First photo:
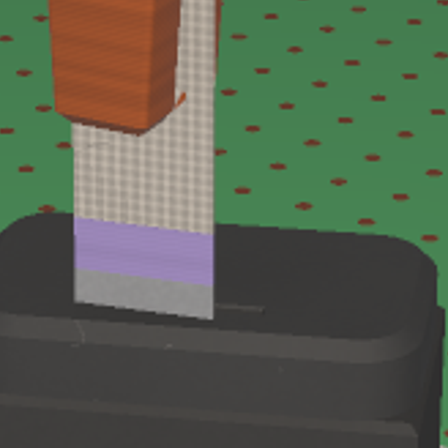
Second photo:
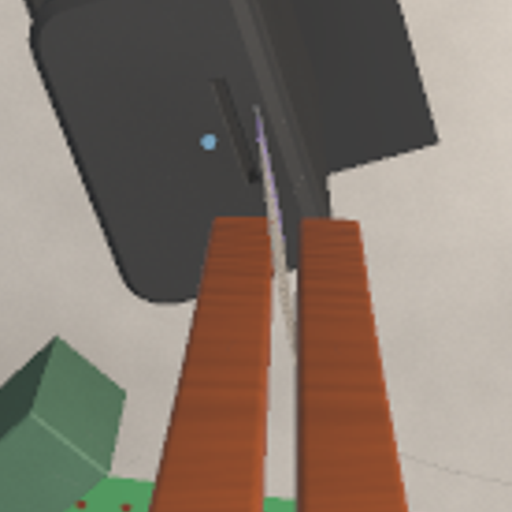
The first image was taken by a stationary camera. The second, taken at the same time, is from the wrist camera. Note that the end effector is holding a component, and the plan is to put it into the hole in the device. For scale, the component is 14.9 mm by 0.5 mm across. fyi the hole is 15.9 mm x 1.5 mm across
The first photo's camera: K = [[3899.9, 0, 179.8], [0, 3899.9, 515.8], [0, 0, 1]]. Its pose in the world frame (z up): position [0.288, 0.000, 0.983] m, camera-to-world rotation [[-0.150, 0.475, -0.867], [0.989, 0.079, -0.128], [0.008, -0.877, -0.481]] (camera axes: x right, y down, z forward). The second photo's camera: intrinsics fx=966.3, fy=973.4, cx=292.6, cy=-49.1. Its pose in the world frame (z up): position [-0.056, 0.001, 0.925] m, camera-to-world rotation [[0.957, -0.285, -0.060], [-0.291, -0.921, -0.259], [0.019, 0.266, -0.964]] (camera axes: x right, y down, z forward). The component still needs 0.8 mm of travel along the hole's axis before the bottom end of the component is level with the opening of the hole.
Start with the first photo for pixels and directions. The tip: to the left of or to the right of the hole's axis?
Left
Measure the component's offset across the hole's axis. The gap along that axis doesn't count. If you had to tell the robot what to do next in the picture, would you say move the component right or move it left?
I'd say move it right.
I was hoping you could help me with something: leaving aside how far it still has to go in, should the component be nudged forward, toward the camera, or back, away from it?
back
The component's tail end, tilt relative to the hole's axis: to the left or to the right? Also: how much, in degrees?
1° left
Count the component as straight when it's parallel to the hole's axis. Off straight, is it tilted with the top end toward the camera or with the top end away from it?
Top toward
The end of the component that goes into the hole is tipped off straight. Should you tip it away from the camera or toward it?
toward
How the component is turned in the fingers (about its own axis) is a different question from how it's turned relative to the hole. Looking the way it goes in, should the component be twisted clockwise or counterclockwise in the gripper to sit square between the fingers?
It should be twisted clockwise in the gripper.
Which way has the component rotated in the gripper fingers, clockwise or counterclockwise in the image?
Counterclockwise
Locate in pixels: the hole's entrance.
(186, 305)
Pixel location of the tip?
(144, 309)
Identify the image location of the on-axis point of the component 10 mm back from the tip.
(143, 224)
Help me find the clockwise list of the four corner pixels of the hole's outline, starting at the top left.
(113, 297), (262, 308), (260, 314), (111, 303)
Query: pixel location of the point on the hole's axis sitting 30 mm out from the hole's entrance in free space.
(189, 39)
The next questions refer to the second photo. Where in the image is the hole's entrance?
(235, 133)
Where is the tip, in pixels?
(266, 155)
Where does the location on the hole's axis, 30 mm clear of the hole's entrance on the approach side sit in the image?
(224, 259)
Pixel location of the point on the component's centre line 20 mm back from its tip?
(276, 232)
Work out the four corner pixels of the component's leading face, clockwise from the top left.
(254, 106), (258, 105), (278, 202), (274, 202)
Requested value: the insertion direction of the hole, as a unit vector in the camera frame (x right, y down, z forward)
[-0.02, -0.27, 0.96]
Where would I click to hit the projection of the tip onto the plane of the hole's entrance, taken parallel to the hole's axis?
(266, 152)
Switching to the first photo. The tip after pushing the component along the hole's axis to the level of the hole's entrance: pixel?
(144, 316)
